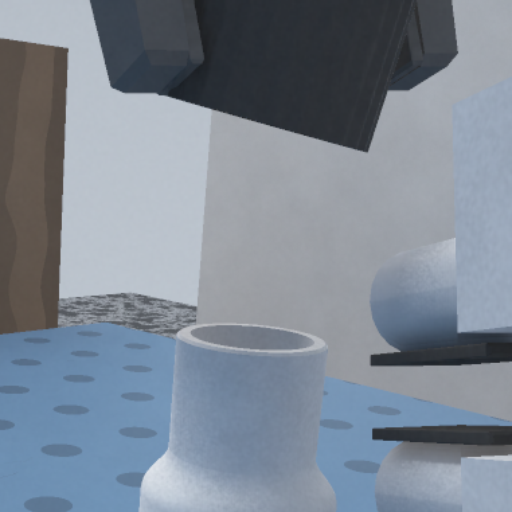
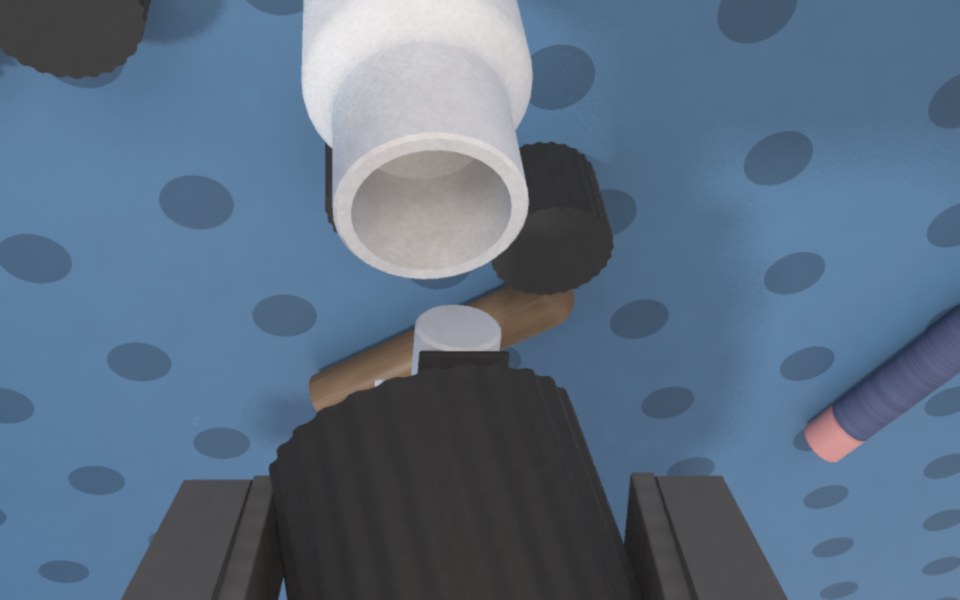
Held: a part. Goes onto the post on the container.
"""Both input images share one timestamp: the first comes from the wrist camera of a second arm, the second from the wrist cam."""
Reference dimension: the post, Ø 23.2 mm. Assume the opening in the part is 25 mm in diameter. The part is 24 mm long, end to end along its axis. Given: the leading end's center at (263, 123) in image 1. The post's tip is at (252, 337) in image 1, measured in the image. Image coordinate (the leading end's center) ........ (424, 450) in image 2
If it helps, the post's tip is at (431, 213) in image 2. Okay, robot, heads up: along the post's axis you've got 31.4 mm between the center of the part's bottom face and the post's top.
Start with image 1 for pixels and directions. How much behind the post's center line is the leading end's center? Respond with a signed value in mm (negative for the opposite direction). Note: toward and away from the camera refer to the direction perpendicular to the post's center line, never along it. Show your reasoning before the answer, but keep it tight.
Image 1: leading end at (263, 123), post at (252, 337)
Image 2: leading end at (424, 450), post at (431, 213)
Let g be the gap along the axis, d the offset away from image 1's camera, and s the offset to the right in image 1
s ≈ -1.2 mm
In image 1 it looks 30.1 mm out along the axis: 0.98 g + 0.18 d = 30.1
In image 2 it looks 23.0 mm out along the axis: 0.68 g - 0.6 d + 0.43 s = 23.0
Solving: g = 31.4 mm, d = -3.6 mm
So: -3.6
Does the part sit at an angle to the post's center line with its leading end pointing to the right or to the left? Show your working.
Leading end at (263, 123)
10 mm back along its center line: (284, 50)
If it were straight, that would be at (269, 48)
The difference has a component of 14.6 px to the right
At about 7.25 px/mm, that's 14.6 / 7.25 = 2.0 mm
Its back end leans asin(2.0 / 10) = 12° that way, so its leading end points to the left
So: left
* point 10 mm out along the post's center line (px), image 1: (257, 271)
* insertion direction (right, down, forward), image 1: [-0.06, 0.96, 0.26]
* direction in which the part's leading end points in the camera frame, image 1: [-0.26, 0.92, 0.28]
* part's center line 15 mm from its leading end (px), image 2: (462, 596)
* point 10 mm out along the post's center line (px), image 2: (438, 274)
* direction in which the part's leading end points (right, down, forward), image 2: [-0.26, -0.80, 0.55]
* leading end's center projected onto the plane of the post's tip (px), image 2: (407, 231)
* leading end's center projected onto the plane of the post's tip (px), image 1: (244, 341)
